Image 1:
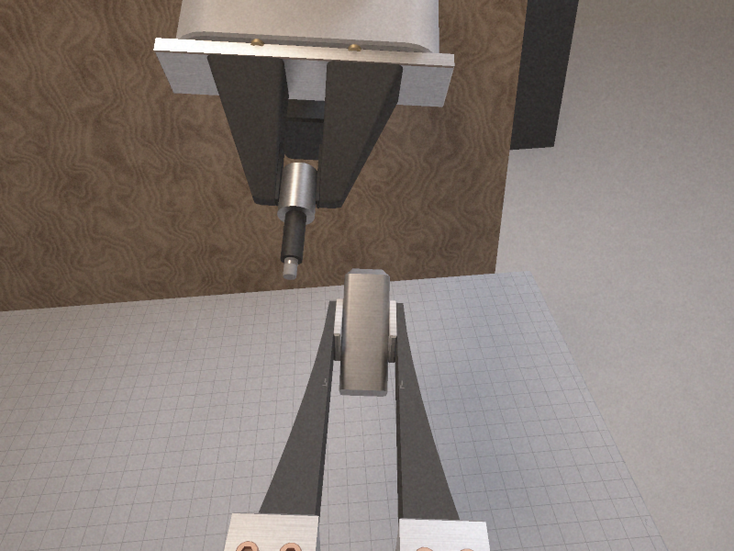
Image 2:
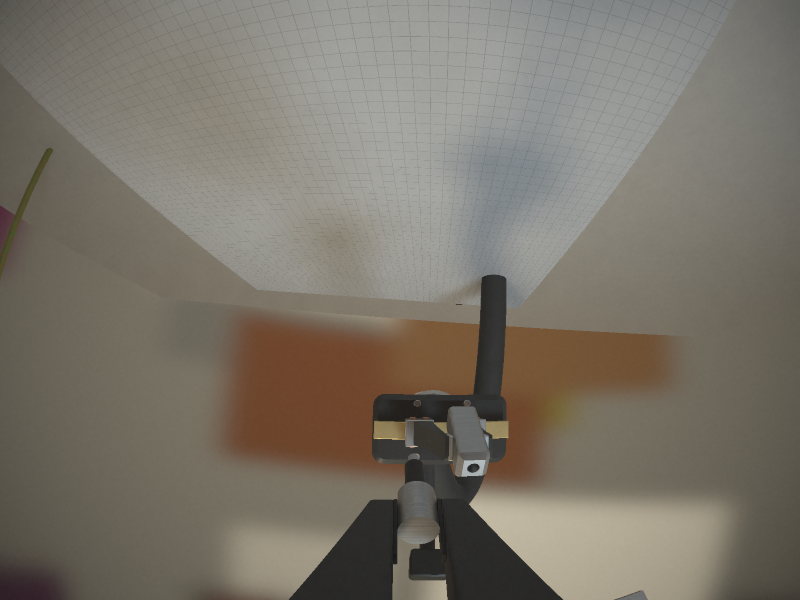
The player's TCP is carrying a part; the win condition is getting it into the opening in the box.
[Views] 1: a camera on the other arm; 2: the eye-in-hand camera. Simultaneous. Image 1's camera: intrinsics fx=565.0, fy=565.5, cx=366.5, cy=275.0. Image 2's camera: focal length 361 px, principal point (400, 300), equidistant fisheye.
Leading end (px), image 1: (289, 277)
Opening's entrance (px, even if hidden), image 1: (367, 274)
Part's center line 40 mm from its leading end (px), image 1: (300, 173)
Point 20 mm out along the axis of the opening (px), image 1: (369, 214)
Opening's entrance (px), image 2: (473, 468)
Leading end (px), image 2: (413, 457)
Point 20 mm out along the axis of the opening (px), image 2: (482, 504)
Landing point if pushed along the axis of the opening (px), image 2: (413, 457)
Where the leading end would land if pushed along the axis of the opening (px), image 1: (289, 278)

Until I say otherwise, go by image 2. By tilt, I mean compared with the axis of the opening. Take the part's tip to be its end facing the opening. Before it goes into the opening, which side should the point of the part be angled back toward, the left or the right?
It should be angled back toward the right.

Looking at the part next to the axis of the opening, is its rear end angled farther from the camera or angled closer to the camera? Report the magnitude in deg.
Closer, 7°

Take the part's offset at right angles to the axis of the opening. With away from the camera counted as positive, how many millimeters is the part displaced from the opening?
-11.6 mm

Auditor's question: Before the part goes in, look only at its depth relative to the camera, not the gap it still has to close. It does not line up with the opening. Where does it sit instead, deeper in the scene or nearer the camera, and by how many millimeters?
Nearer the camera, 11.6 mm

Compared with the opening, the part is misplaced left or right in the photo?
Left

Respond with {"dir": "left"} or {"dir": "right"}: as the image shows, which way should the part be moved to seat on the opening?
{"dir": "right"}
